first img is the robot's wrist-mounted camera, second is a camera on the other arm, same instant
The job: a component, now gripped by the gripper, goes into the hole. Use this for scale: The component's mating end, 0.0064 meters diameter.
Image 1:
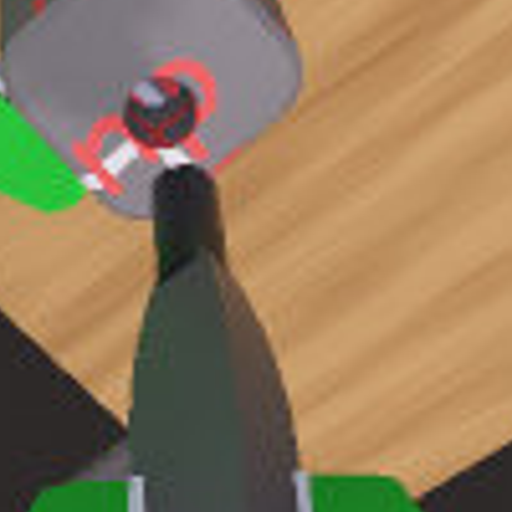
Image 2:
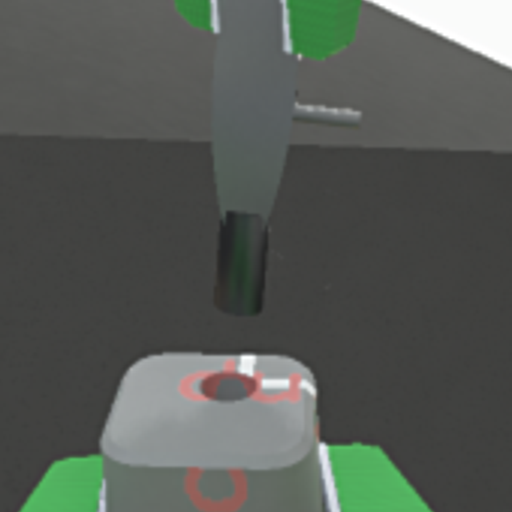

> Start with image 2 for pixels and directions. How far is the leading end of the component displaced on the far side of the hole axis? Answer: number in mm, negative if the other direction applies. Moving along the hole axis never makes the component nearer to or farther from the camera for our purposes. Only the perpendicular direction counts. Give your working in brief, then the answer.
Image 2: tip at [237, 307], hole at [228, 385]
Image 1: tip at [184, 192], hole at [161, 113]
Let g be the gap along the axis, d the offset away from image 2's camera, and s the offset to the right in image 2
s ≈ 1.9 mm
In image 2 it looks 8.8 mm out along the axis: 0.88 g + 0.47 d = 8.8
In image 1 it looks 0.5 mm across the axis (right is positive): 0.58 d - 0.81 s = 0.5
Solving: g = 8.1 mm, d = 3.5 mm
Answer: +3.5
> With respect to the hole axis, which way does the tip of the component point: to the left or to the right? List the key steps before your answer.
Tip at [237, 307]
30 mm back along its center line: [256, 71]
If it were straight, that would be at [222, 74]
The difference has a component of 35.0 px to the right
At about 7.69 px/mm, that's 35.0 / 7.69 = 4.6 mm
Its tail end leans asin(4.6 / 30) = 9° that way, so its tip points to the left
Answer: left
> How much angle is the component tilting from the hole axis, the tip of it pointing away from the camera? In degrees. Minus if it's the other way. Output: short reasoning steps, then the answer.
If it were straight, the component would be seen about 65° from end-on
It's seen about 71° from end-on
Its tail end leans 71 - 65 = 6° further from the camera, so its tip points nearer to the camera
Answer: -6
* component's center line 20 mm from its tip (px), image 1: [202, 353]
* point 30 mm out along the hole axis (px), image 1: [199, 284]
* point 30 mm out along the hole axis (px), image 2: [212, 146]
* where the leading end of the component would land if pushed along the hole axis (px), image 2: [242, 370]
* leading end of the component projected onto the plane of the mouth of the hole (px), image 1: [174, 149]
